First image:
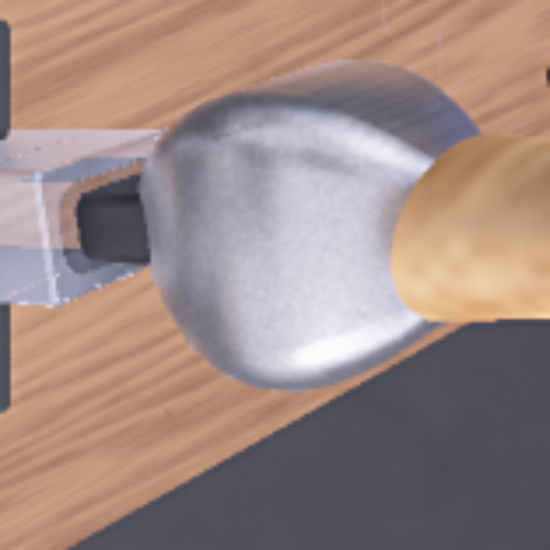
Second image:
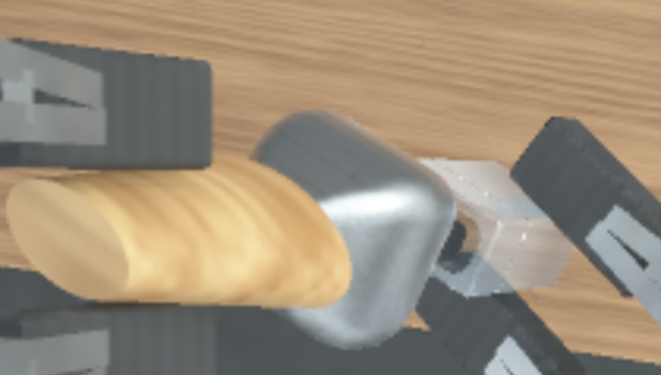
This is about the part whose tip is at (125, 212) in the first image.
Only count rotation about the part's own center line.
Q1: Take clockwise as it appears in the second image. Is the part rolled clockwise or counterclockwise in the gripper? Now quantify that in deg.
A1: clockwise, 29°
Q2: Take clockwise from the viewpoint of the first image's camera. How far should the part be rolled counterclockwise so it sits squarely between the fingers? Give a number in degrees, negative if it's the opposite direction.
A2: 29
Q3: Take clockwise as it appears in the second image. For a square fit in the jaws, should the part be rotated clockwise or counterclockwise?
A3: counterclockwise
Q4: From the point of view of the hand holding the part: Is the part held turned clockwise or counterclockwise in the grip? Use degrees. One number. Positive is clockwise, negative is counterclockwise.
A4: 29
